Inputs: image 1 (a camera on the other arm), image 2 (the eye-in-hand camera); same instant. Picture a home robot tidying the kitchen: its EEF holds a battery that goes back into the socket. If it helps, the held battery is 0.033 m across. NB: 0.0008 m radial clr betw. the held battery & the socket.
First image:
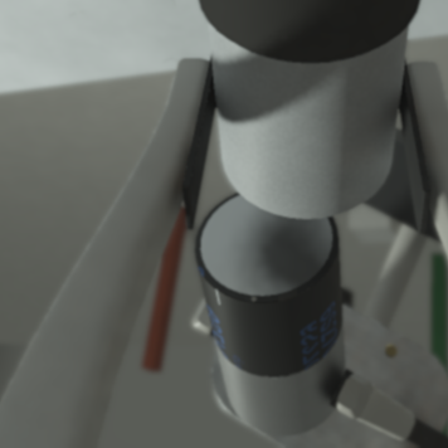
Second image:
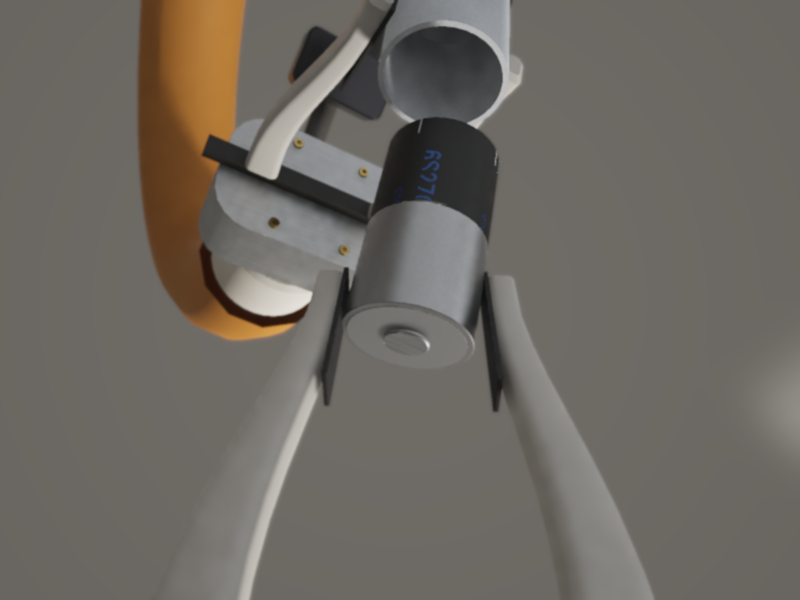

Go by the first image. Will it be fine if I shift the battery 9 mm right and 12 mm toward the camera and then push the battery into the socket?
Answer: Not yet. That move goes the wrong way. Swing the battery's back end 4° left and 3° away from the camera, pivoting on its tip. Move the battery 9 mm right and 12 mm away from the camera. Then push it straight in.
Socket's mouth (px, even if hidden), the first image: (306, 149)
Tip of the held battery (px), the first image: (266, 238)
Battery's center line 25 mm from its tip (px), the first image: (275, 302)
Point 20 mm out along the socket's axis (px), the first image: (305, 204)
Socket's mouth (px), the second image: (442, 80)
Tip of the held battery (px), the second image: (443, 160)
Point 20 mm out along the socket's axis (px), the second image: (437, 128)
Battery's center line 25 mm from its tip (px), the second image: (429, 225)
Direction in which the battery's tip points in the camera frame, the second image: [0.18, -0.83, 0.52]
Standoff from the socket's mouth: 17 mm
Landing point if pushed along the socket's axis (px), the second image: (446, 120)
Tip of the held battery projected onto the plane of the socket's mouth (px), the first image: (264, 191)
